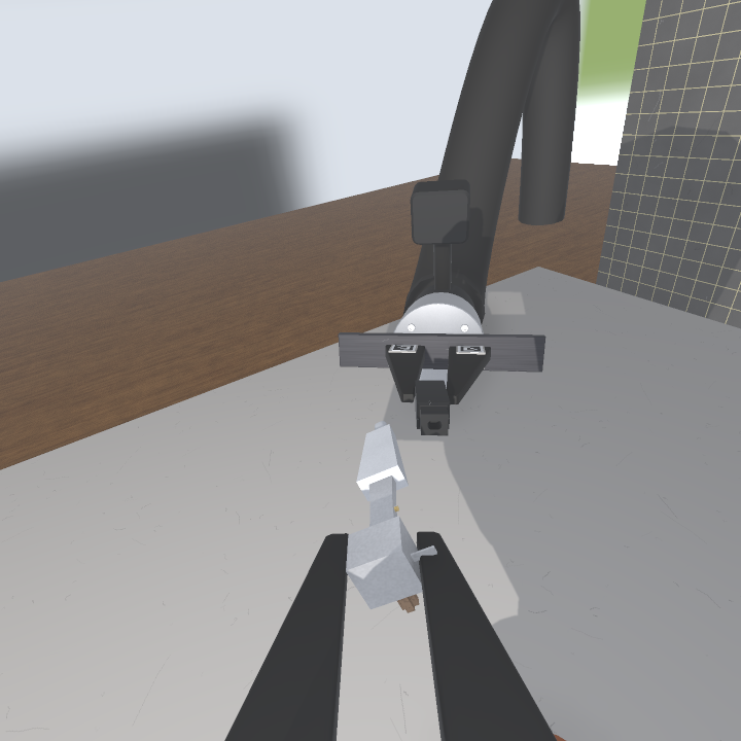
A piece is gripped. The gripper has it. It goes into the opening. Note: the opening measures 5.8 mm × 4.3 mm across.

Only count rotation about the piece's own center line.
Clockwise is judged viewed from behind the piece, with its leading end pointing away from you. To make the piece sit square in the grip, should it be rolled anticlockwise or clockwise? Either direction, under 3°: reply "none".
clockwise
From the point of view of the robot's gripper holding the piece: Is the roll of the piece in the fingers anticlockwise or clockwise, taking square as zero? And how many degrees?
24° anticlockwise
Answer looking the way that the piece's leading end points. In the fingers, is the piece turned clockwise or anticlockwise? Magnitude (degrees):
24° anticlockwise
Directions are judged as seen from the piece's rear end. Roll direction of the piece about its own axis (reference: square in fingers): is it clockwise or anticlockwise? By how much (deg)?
24° anticlockwise
